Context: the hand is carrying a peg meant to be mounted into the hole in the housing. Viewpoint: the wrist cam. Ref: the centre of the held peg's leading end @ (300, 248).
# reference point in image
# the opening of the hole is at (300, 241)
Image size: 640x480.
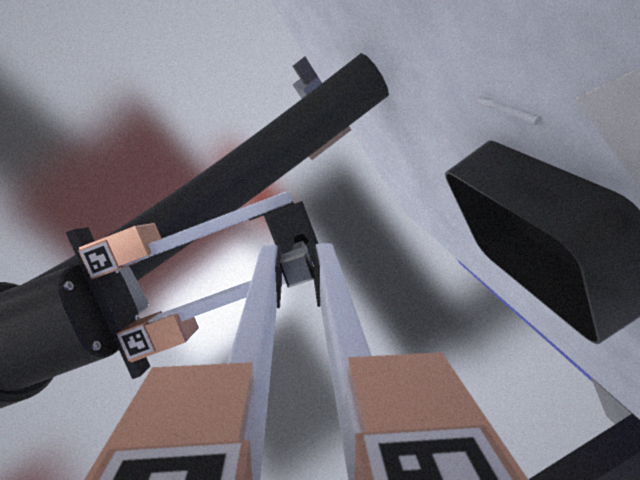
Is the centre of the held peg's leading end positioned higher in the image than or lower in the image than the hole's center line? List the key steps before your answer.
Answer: Tip at (300, 248), hole at (300, 241)
Gap along the axis ≈ 11.1 mm
Pushed straight in, it lands at (300, 245)
Its miss has a component of 4.1 px toward the bottom of the picture
Scale that way ≈ 1.94 px/mm
Offset = 4.1 / 1.94 = 2.1 mm
Answer: Lower
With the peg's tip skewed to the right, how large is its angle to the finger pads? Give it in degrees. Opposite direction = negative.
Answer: 2
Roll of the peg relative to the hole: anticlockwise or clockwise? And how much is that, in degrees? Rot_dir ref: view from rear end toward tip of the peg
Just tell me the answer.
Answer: 2° clockwise
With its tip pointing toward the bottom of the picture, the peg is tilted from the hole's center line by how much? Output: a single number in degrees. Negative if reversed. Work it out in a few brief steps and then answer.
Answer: Tip at (300, 248)
30 mm back along its center line: (298, 260)
If it were straight, that would be at (299, 257)
The difference has a component of 3.5 px toward the bottom of the picture
At about 2.46 px/mm, that's 3.5 / 2.46 = 1.4 mm
Its rear end leans asin(1.4 / 30) = 3° that way, so its tip points toward the top of the picture
Answer: -3
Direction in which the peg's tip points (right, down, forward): [-0.03, -0.14, 0.99]
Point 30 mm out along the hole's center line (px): (300, 248)
